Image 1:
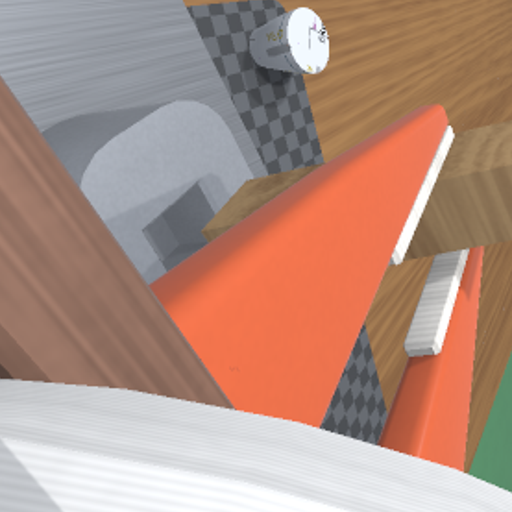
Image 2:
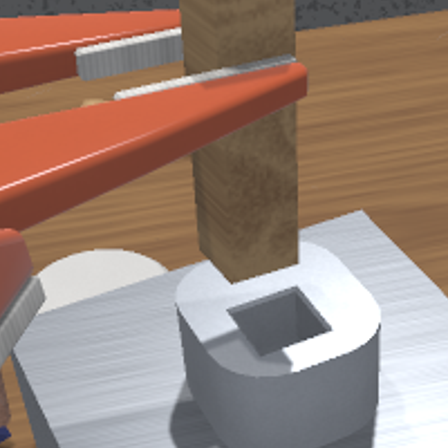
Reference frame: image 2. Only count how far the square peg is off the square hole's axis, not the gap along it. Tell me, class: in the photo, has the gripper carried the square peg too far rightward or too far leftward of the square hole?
It has carried it too far leftward.
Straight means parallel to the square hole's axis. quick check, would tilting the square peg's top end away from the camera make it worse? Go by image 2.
yes
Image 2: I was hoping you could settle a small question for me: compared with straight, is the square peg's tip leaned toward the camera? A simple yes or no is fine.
Yes
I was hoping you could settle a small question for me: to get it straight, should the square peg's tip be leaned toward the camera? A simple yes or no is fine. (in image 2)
No
